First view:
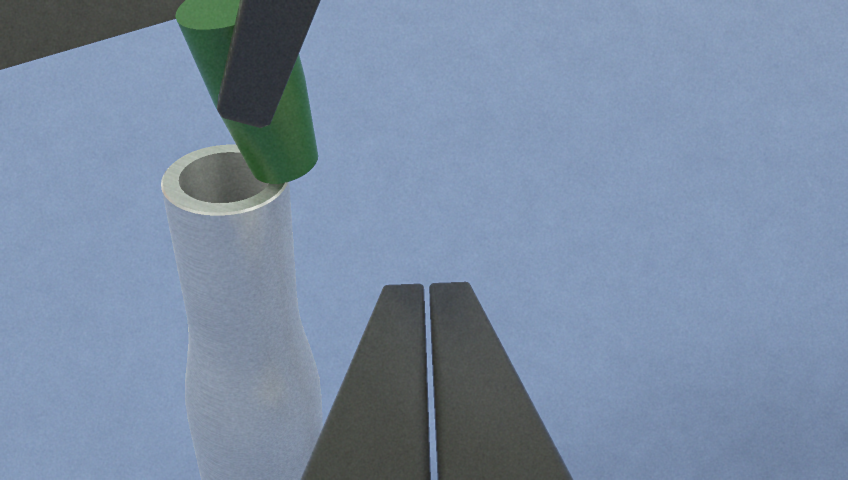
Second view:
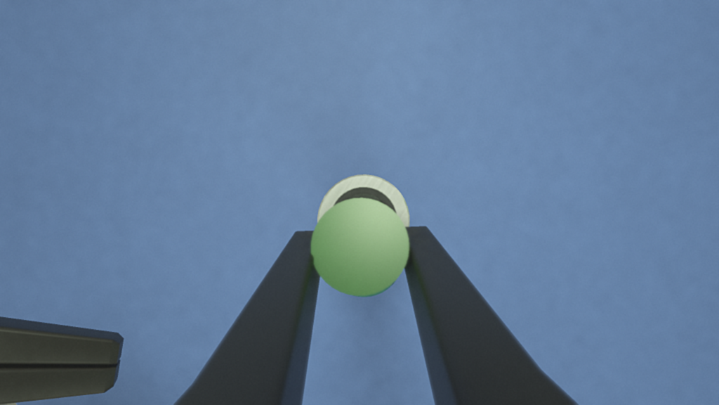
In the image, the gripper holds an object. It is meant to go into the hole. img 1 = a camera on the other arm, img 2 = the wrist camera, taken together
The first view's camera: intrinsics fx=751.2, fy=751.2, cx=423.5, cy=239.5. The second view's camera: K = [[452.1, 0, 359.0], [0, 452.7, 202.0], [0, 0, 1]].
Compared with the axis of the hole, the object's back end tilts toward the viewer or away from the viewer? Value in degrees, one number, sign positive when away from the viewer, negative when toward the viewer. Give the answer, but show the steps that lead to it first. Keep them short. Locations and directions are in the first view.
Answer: If it were straight, the object would be seen about 57° from end-on
It's seen about 56° from end-on
Its back end leans 57 - 56 = 1° toward the viewer, so its tip points away from the viewer
So: -1
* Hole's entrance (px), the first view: (225, 176)
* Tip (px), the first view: (285, 162)
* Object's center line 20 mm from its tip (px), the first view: (255, 77)
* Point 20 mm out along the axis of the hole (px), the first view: (214, 87)
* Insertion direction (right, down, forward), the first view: [-0.06, 0.78, 0.63]
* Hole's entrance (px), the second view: (363, 220)
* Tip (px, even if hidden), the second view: (367, 265)
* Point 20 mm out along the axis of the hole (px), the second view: (363, 221)
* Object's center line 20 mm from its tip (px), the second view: (363, 256)
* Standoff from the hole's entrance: 2.5 mm
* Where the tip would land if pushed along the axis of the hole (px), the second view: (367, 264)
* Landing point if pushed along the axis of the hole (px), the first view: (285, 172)
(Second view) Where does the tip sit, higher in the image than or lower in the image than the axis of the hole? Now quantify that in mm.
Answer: 12.0 mm lower
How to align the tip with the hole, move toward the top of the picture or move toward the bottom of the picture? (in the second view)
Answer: Up
